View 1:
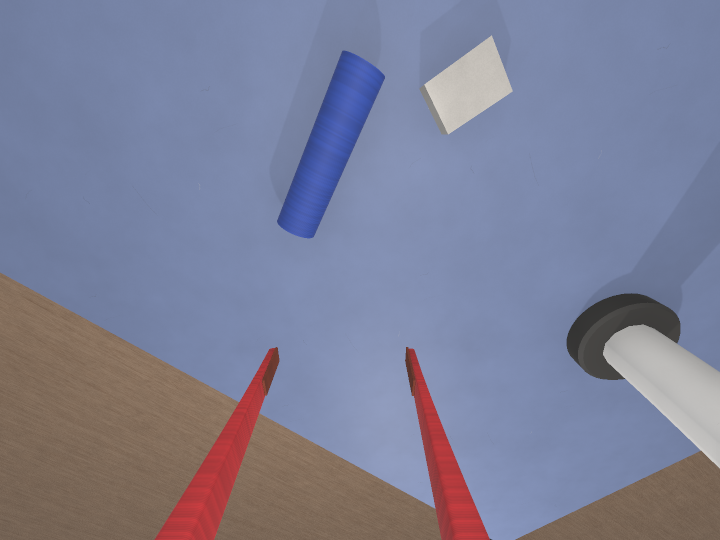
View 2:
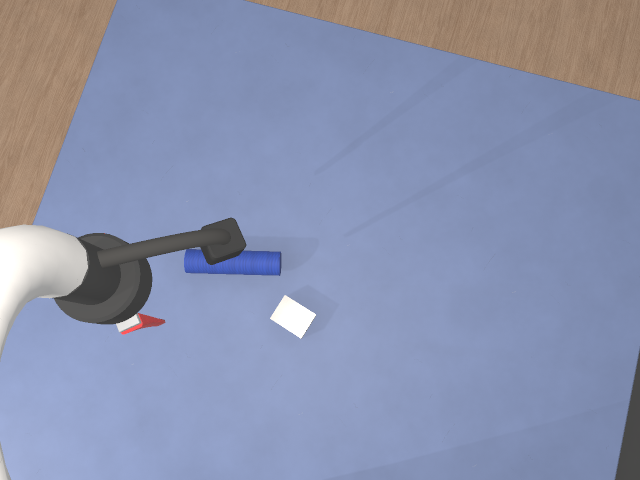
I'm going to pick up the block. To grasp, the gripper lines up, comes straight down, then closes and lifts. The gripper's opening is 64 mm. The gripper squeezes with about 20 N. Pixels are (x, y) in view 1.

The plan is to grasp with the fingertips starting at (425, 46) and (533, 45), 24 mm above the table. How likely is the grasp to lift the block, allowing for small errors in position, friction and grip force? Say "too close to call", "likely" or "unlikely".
unlikely
